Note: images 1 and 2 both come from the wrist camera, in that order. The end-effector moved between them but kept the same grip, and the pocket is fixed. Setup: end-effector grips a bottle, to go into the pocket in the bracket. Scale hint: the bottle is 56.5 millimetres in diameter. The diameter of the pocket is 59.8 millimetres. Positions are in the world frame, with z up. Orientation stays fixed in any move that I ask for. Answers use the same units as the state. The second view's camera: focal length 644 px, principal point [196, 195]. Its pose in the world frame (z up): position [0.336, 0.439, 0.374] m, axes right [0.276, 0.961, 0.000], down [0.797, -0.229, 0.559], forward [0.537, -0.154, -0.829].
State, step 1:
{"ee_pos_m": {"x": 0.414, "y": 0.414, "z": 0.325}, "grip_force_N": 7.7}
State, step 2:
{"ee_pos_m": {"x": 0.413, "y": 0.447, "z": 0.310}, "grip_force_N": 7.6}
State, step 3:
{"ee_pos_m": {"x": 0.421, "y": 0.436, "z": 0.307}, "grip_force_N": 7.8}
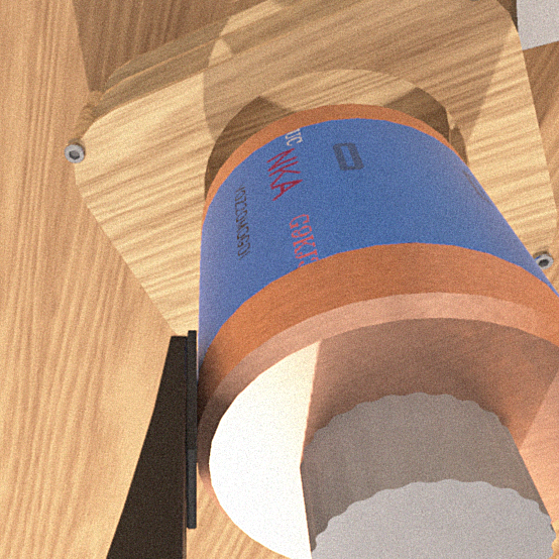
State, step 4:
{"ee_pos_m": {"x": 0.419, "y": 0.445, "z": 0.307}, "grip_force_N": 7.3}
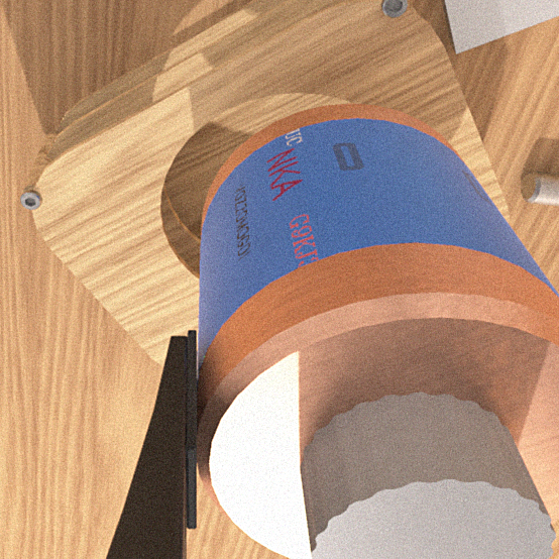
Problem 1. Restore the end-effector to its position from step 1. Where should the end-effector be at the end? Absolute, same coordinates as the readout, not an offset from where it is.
{"x": 0.414, "y": 0.414, "z": 0.325}
